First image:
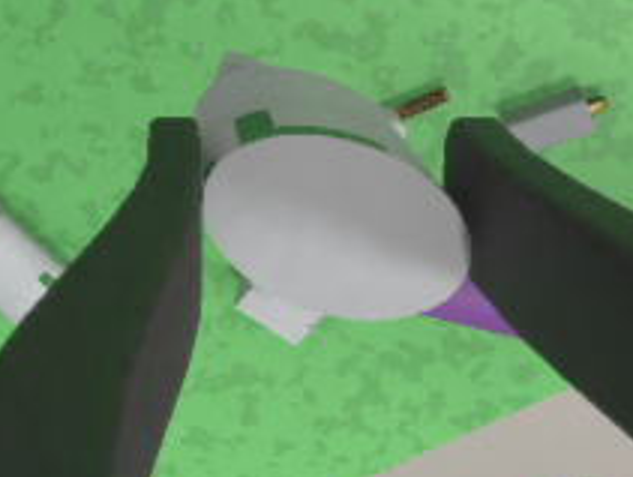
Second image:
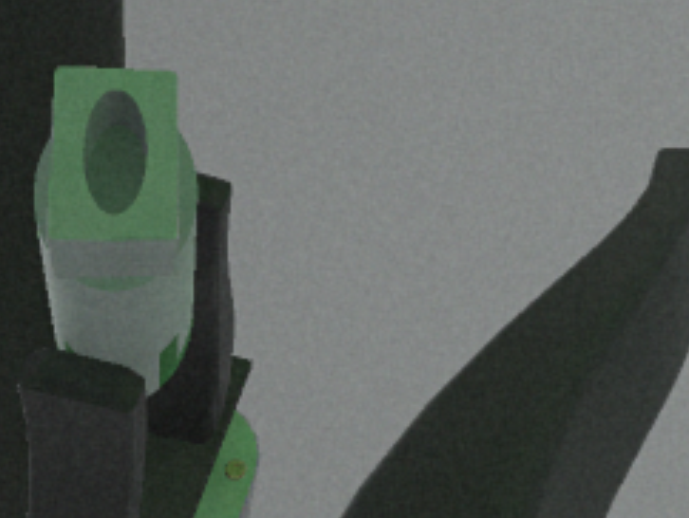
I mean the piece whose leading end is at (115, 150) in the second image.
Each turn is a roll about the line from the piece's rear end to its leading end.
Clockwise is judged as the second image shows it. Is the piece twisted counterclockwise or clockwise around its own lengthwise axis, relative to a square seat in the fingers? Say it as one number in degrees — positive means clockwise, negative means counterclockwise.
-20
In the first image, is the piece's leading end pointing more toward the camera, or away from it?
away
